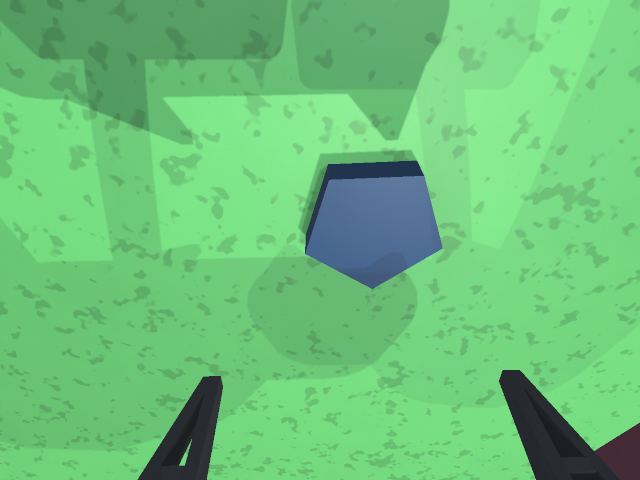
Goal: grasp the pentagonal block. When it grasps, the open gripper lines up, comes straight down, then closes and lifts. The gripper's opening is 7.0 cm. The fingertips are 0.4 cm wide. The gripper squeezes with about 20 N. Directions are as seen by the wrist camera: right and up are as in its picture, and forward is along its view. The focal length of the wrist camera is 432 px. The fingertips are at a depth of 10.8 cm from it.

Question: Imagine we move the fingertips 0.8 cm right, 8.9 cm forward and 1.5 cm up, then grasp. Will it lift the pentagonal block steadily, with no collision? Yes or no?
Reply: No

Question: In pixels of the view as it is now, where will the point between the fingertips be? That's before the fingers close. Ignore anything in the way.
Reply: (360, 284)

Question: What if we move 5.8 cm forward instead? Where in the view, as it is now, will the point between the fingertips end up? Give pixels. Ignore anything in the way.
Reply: (346, 330)

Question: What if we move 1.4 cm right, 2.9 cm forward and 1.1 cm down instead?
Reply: (397, 382)
